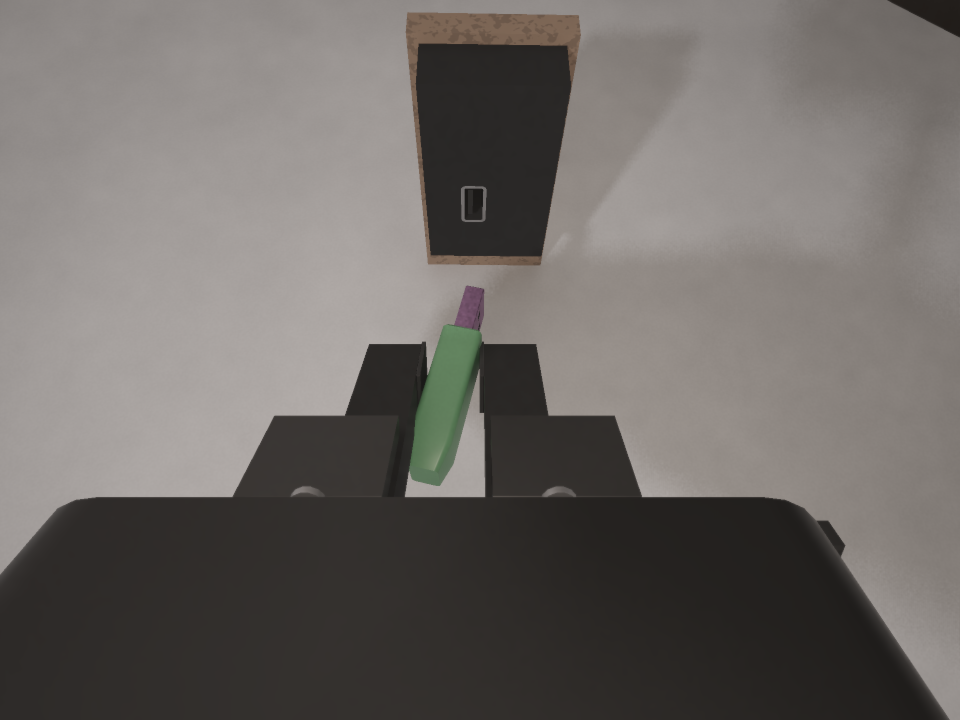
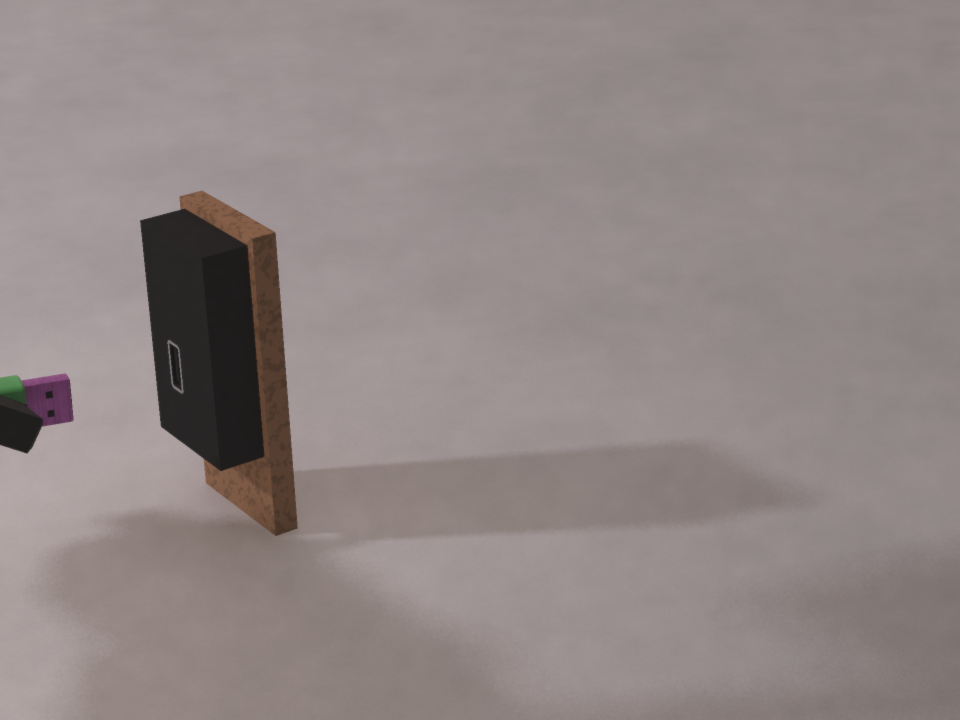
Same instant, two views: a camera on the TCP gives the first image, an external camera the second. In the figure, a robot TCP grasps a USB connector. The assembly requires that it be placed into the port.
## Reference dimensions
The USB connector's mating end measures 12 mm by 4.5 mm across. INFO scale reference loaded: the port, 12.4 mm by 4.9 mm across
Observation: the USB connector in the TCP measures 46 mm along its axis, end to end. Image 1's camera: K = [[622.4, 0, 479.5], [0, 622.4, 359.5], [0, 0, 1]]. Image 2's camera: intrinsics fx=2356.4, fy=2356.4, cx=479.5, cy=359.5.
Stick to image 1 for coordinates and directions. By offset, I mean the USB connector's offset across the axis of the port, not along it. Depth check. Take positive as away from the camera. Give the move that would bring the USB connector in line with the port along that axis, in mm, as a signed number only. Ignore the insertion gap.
+1

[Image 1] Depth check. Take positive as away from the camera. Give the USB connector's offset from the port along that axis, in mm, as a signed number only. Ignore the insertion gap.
-1

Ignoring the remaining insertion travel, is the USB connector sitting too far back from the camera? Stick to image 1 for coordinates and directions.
No.

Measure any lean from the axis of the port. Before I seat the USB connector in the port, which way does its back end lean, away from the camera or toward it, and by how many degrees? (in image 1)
Toward the camera, by 2 degrees.

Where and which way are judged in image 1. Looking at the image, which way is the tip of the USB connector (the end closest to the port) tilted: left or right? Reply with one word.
right

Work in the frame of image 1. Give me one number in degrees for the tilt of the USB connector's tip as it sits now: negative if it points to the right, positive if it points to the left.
-13°
